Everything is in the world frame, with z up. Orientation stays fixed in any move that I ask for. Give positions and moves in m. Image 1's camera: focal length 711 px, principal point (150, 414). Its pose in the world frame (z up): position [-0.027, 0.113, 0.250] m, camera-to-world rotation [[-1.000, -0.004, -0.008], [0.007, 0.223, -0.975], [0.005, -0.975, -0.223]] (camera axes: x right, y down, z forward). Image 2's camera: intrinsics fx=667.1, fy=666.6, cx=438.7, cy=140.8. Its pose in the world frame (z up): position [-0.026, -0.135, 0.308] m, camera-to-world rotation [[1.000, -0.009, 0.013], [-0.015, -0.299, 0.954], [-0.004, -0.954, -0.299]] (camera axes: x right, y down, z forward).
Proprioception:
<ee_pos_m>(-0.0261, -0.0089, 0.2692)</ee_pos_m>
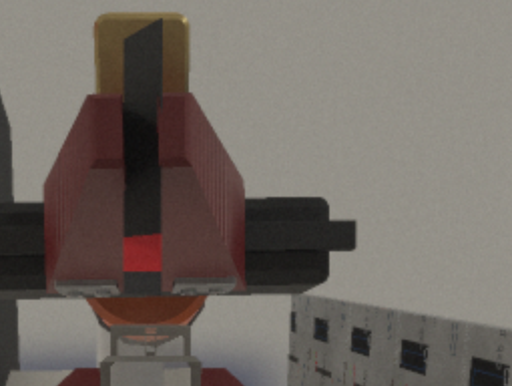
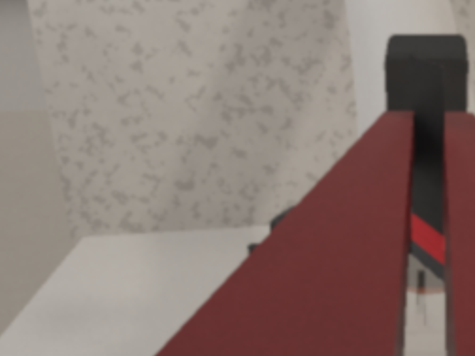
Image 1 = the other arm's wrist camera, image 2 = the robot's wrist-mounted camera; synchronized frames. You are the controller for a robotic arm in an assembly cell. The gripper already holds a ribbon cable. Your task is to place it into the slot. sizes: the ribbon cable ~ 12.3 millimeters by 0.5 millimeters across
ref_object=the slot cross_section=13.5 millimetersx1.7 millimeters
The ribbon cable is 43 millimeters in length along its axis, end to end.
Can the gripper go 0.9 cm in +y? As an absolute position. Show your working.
Now at (-0.0261, -0.0089, 0.2692)
Move by (0.0000, 0.0090, 0.0000)
x: -0.0261 + 0.0000 = -0.0261
y: -0.0089 + 0.0090 = 0.0001
z: 0.2692 + 0.0000 = 0.2692
Final answer: (-0.0261, 0.0001, 0.2692)
